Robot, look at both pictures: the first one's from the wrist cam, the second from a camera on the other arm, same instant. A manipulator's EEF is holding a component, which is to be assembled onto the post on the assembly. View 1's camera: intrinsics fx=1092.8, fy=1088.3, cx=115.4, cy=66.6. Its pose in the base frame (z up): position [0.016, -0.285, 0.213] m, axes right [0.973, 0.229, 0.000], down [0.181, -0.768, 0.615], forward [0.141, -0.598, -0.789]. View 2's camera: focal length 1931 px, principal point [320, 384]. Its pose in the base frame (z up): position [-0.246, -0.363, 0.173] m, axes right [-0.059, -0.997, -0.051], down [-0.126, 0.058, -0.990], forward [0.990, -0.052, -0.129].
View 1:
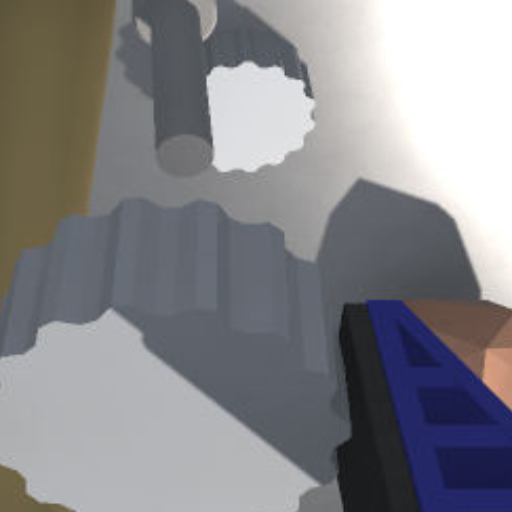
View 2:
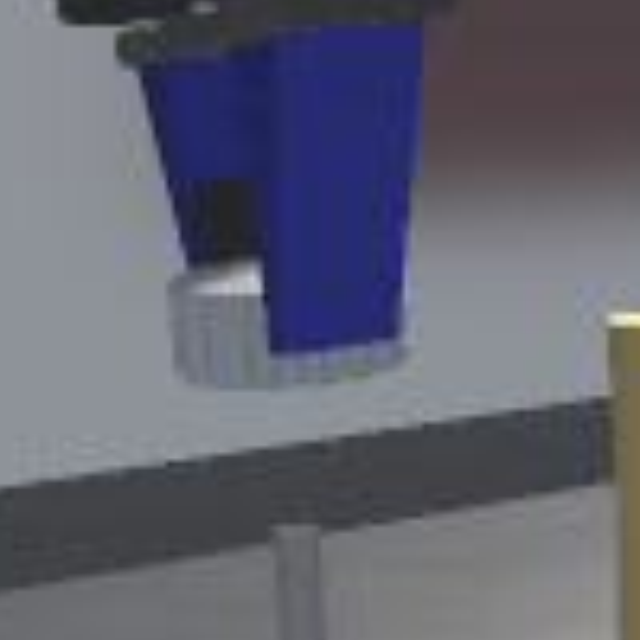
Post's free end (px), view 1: [184, 156]
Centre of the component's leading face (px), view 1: [168, 321]
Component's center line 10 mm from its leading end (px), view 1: [164, 399]
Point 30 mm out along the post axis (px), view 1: [199, 354]
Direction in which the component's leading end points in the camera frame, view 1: [0.08, -0.57, 0.82]
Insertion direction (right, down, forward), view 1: [0.00, -0.61, 0.79]
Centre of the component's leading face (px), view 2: [292, 364]
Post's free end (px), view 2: [296, 529]
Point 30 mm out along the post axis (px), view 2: [285, 335]
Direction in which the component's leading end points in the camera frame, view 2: [0.08, 0.97, 0.22]
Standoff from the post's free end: 0.026 m
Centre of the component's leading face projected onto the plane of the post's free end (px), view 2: [301, 532]
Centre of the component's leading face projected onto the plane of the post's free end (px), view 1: [160, 156]
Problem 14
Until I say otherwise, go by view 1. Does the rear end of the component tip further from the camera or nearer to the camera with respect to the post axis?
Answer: Nearer
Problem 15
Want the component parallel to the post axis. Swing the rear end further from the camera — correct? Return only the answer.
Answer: Yes
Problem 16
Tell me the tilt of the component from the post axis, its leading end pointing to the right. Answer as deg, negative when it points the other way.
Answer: 4.4
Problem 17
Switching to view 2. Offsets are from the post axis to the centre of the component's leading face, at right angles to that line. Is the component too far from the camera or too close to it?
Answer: Too close to the camera, by 3 mm.
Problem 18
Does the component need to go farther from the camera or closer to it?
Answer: Farther from the camera, by 3 mm.
